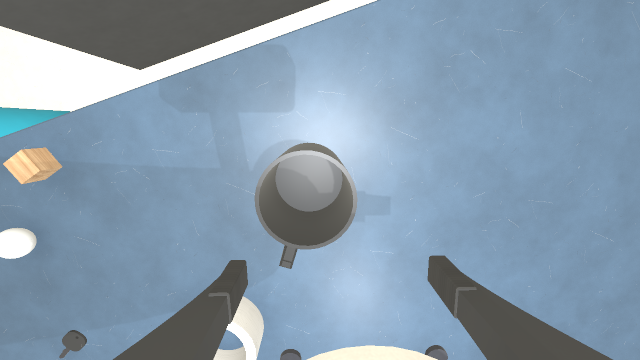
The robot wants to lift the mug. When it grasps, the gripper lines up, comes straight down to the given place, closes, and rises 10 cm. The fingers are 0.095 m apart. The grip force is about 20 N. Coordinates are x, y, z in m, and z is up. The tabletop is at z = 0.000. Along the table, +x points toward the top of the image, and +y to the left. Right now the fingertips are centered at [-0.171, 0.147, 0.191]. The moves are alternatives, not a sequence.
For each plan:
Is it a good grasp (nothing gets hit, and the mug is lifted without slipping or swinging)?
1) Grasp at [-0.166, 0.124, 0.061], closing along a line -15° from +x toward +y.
No
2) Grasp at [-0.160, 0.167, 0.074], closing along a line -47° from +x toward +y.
Yes
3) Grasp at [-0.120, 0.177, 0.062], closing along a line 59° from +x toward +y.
No
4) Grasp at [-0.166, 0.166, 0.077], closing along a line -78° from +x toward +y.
Yes
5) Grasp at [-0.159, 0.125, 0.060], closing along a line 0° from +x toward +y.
No
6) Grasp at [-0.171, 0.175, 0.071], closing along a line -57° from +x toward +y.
No
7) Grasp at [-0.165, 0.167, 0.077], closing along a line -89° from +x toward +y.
Yes
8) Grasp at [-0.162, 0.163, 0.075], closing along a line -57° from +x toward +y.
Yes
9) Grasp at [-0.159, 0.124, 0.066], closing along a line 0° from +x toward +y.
No
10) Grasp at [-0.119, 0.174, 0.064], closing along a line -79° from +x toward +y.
No
